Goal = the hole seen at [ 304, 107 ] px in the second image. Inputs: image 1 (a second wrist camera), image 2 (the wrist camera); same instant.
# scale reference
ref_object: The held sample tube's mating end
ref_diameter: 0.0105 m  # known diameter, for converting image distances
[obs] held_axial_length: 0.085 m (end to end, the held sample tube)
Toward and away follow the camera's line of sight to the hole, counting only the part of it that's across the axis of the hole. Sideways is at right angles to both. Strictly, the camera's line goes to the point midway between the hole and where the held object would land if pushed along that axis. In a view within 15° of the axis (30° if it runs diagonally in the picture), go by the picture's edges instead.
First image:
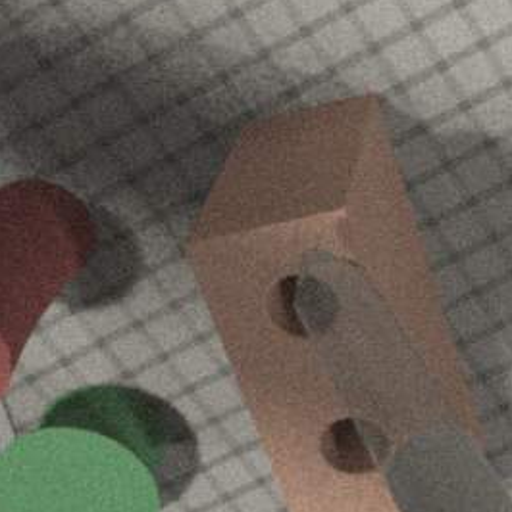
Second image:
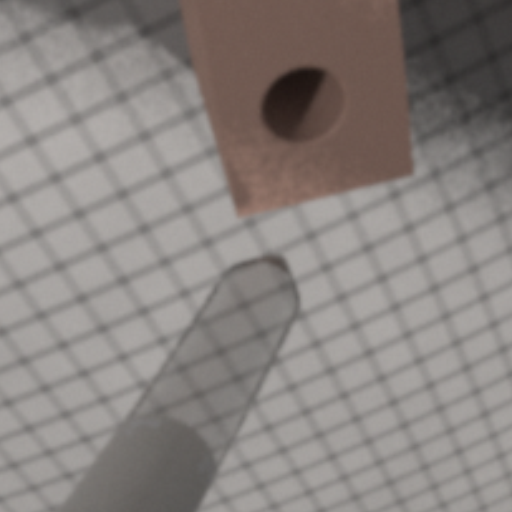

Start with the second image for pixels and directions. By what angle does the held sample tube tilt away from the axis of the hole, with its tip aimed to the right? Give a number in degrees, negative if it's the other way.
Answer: 21
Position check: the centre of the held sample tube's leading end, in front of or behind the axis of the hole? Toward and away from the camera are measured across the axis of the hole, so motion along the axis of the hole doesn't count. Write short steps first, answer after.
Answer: The second image: tip at (277, 263), hole at (304, 107)
The first image: tip at (310, 254), hole at (301, 307)
Let g be the gap along the axis, d the offset away from the second image's camera, and s the offset to the right in the second image
s ≈ -10.7 mm
In the second image it looks 16.8 mm out along the axis: 0.52 g + 0.85 d + 0.06 s = 16.8
In the first image it looks -7.2 mm out along the axis: 0.56 g - 0.62 d + 0.55 s = -7.2
Solving: g = 12.1 mm, d = 13.1 mm
=> behind
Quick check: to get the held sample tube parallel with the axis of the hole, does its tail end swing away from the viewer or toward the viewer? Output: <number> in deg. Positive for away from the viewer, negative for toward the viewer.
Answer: 17
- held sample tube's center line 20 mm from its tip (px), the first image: (360, 341)
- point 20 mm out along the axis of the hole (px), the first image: (278, 388)
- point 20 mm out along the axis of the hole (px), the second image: (342, 187)
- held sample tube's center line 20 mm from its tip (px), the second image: (232, 342)
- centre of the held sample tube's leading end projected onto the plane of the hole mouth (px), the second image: (261, 212)
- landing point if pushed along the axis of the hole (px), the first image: (322, 213)
